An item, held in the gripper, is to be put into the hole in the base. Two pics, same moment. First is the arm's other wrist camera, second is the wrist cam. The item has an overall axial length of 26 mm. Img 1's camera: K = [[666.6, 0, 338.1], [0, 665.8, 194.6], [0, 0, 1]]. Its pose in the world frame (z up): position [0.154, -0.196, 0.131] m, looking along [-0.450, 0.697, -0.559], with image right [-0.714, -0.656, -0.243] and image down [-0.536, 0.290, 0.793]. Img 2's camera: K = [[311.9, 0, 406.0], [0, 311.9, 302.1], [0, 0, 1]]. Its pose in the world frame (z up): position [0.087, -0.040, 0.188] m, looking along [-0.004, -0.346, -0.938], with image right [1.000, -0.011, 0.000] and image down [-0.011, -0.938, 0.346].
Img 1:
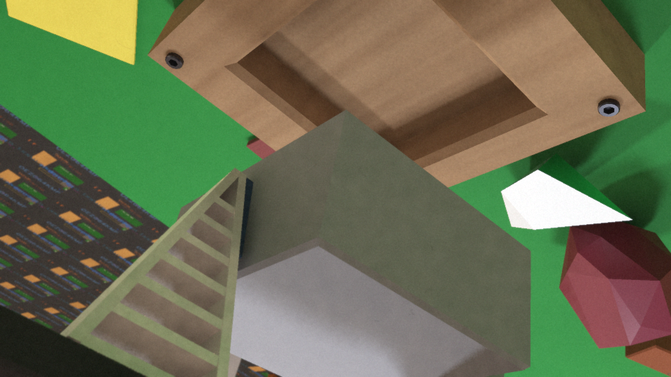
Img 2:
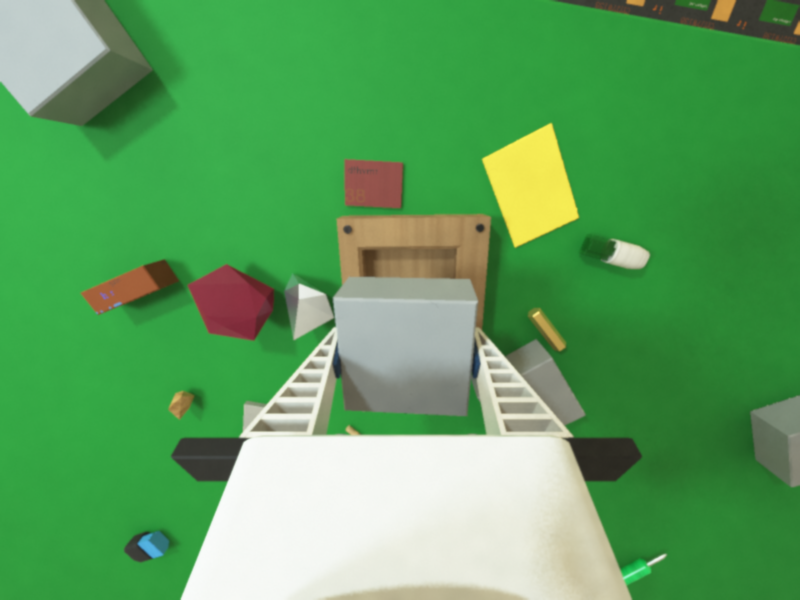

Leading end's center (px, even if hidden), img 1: [351, 225]
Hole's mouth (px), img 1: [378, 89]
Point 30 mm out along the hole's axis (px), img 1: [350, 186]
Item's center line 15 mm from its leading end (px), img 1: [339, 290]
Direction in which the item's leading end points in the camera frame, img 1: [0.16, -0.81, 0.56]
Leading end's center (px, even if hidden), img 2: [408, 330]
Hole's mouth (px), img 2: [409, 295]
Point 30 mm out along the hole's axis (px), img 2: [410, 315]
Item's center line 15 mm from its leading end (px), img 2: [406, 347]
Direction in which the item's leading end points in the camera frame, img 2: [0.07, -0.39, 0.92]
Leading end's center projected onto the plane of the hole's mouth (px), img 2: [408, 300]
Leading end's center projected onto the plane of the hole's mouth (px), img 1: [390, 86]
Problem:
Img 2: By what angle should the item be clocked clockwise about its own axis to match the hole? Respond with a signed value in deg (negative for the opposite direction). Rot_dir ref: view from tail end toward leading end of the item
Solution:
-1
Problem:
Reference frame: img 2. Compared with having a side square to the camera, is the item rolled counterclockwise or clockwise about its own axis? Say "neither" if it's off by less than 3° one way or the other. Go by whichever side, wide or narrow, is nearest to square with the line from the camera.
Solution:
Counterclockwise
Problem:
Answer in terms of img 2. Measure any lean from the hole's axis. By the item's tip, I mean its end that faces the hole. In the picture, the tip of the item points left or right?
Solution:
right
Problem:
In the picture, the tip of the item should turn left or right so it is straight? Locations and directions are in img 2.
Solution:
left
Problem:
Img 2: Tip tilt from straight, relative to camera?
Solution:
2° toward the camera.
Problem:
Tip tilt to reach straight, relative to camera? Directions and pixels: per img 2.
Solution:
2° away from the camera.
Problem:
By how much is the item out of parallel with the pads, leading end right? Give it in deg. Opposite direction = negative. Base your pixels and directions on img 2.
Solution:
+4
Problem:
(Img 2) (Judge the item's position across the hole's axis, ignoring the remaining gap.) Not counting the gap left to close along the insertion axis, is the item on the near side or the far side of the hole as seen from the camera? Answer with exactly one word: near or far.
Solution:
far
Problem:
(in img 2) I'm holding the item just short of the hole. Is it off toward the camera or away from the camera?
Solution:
It's off away from the camera.
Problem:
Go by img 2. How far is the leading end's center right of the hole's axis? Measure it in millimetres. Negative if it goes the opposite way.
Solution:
-0.9
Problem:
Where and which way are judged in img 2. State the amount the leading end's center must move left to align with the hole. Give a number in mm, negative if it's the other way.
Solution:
-0.9
